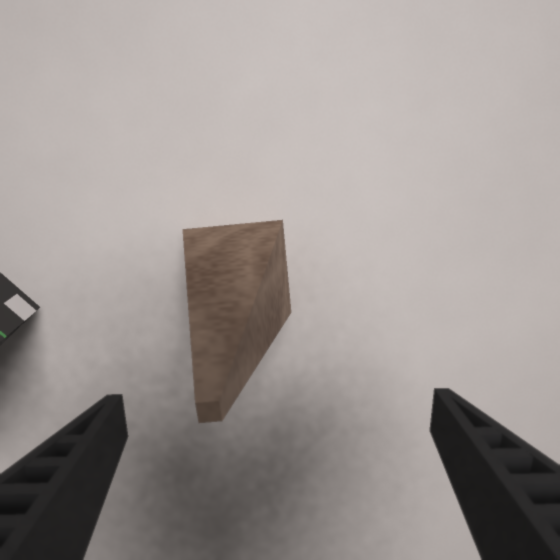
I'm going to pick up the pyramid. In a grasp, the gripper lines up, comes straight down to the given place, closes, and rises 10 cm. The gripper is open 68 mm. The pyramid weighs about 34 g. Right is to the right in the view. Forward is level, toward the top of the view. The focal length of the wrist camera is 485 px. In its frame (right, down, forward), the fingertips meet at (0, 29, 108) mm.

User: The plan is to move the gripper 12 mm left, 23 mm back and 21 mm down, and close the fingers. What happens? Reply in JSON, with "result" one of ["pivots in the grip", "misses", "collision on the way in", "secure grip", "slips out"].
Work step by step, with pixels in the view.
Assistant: Open fingertips: (111, 439) and (356, 434)
Their height above the table: 73 mm
Way in: clear.
Between the pads: nothing. They close 11 mm to the side of it.
Answer: {"result": "misses"}

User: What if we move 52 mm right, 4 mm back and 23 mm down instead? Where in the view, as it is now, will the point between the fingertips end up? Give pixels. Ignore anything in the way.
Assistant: (470, 374)

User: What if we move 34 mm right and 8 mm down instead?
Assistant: (419, 391)

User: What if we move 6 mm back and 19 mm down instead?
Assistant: (278, 389)

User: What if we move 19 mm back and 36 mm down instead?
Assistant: (277, 395)

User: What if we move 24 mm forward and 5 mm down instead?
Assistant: (278, 302)

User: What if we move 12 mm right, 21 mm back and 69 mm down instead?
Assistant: (310, 351)

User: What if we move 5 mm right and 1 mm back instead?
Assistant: (303, 416)
